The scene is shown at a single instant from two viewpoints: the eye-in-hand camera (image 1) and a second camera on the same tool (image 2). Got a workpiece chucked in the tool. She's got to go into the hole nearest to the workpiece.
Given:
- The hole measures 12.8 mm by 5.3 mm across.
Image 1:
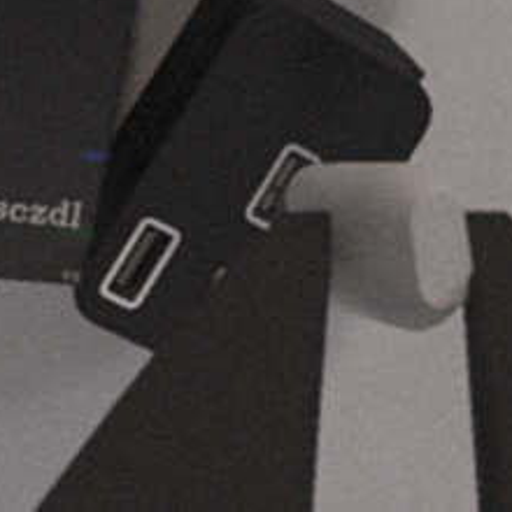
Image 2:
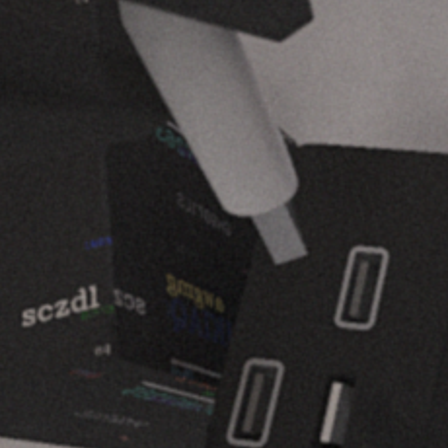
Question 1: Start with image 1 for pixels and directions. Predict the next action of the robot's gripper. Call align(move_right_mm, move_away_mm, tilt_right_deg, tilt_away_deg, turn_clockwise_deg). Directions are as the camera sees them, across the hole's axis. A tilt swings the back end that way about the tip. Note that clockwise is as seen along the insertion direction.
align(0.7, 3.1, -19, 14, 35)
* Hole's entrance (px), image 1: (283, 188)
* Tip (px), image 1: (290, 227)
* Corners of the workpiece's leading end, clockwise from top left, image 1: (271, 187), (300, 182), (309, 267), (280, 274)
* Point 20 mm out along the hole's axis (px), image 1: (299, 238)
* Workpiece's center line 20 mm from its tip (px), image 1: (345, 235)
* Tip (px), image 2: (283, 232)
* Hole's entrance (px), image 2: (362, 287)
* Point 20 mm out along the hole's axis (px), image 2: (306, 249)
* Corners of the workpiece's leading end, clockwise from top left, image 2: (260, 211), (290, 201), (308, 255), (276, 265)
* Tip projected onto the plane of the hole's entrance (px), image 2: (348, 277)
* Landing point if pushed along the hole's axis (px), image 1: (274, 172)

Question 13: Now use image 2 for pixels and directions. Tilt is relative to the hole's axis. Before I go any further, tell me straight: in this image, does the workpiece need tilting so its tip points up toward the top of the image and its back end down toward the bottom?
Yes

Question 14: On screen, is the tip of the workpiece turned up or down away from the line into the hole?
down
